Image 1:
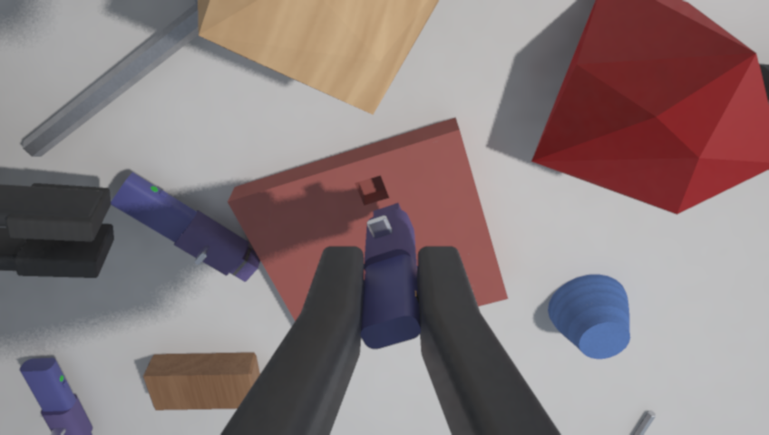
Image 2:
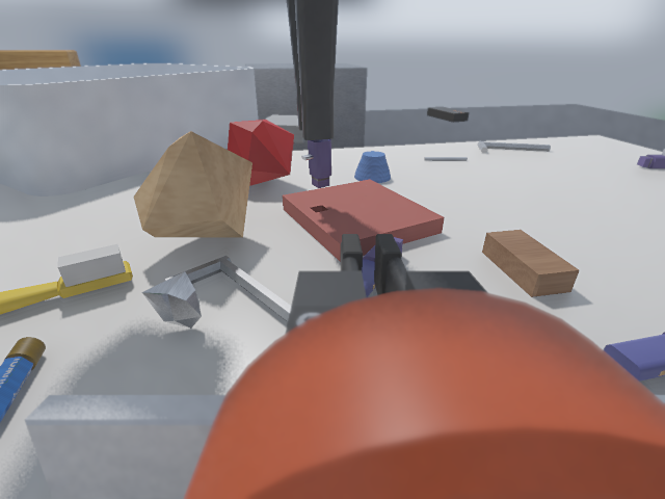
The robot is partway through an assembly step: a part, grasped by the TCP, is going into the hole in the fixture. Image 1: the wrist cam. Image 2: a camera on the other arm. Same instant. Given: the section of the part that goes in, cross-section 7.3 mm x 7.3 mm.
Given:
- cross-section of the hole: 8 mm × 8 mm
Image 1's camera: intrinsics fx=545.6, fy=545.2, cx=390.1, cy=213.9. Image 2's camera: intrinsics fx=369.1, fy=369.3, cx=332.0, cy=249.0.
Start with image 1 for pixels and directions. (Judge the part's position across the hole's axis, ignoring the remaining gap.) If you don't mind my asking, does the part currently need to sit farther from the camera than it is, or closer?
closer
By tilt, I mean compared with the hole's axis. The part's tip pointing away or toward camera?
away
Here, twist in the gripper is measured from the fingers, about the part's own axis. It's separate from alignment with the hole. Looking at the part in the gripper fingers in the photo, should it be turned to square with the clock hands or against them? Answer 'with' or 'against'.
with
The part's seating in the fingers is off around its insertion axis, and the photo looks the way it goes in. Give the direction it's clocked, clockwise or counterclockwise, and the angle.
counterclockwise, 21.1°
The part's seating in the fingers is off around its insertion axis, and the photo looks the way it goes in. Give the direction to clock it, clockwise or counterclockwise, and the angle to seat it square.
clockwise, 21.1°
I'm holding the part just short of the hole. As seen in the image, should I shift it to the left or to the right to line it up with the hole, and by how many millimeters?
To the left, 5.2 mm
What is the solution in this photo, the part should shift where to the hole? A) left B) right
A
